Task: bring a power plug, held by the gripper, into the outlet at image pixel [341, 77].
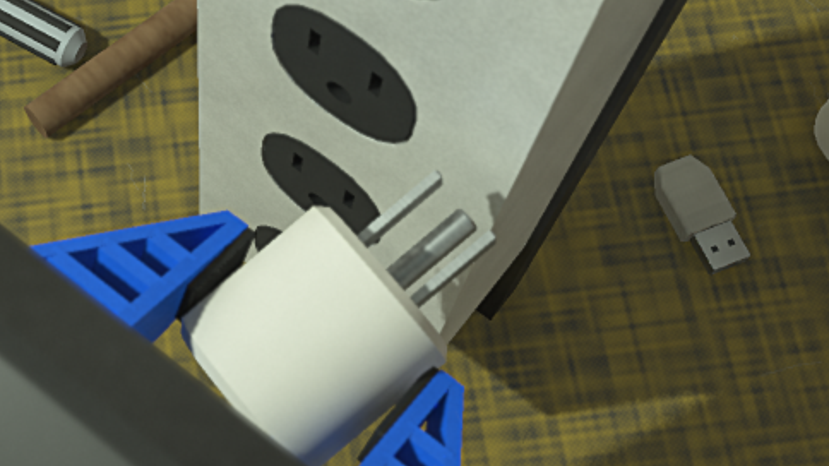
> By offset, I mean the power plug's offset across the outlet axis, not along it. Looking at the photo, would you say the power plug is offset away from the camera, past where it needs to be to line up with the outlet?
No
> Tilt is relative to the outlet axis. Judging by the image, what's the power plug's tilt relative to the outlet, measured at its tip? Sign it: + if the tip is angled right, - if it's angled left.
10°
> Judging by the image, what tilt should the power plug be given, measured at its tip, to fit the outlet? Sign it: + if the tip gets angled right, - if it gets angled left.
-10°
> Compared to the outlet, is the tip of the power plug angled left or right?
Right.
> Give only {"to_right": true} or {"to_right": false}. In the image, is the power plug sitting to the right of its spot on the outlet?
{"to_right": true}
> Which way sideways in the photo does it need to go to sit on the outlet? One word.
left
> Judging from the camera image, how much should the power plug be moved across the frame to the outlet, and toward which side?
30.2 mm toward the left
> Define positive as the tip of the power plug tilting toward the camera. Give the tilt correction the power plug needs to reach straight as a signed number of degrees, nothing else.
-18
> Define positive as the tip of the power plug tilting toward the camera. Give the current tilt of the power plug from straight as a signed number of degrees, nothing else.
18
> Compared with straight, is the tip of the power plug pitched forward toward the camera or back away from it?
The tip is pitched forward toward the camera.
